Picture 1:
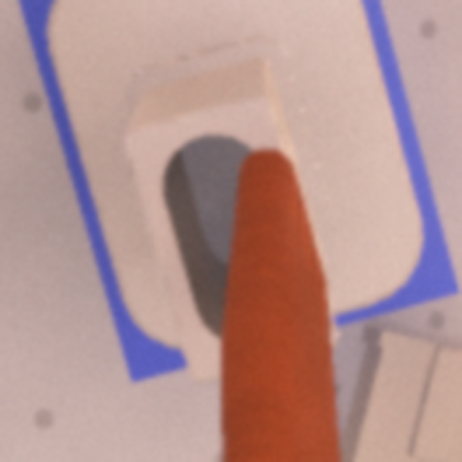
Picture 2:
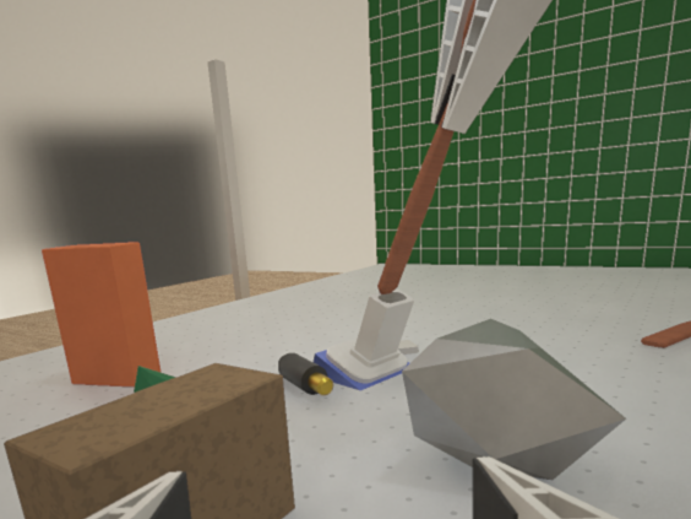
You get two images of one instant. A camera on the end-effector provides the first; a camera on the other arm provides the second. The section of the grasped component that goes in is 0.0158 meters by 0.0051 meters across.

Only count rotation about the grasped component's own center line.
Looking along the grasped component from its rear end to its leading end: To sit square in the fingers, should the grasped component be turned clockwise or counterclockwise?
Clockwise
